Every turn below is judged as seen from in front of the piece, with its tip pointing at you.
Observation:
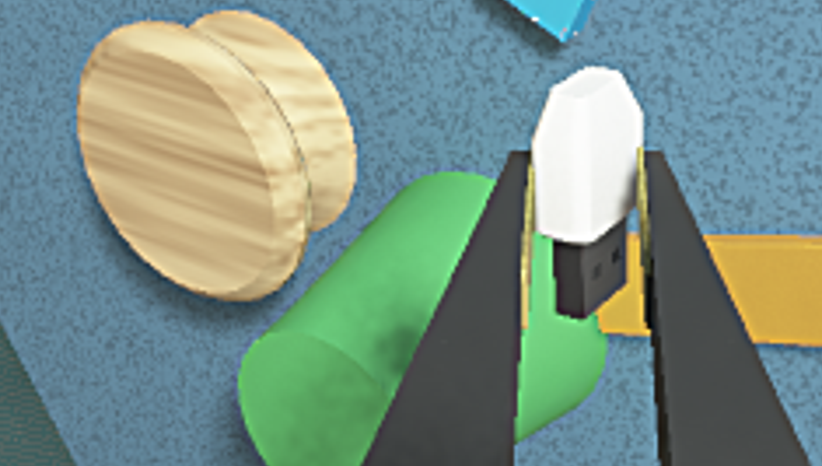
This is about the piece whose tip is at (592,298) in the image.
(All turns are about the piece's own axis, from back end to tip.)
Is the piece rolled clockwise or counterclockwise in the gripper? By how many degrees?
30° counterclockwise

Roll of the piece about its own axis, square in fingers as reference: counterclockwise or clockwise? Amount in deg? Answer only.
30° counterclockwise
